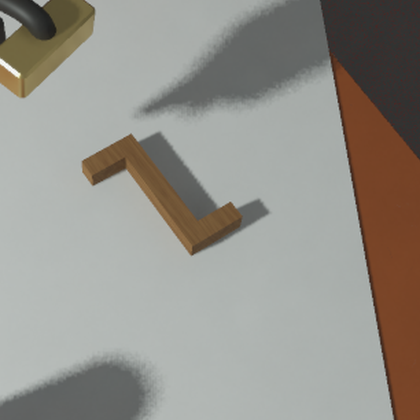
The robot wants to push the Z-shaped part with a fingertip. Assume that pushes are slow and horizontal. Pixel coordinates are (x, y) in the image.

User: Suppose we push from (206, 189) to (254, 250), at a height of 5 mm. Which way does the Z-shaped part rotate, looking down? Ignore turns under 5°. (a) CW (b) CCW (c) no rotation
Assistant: a
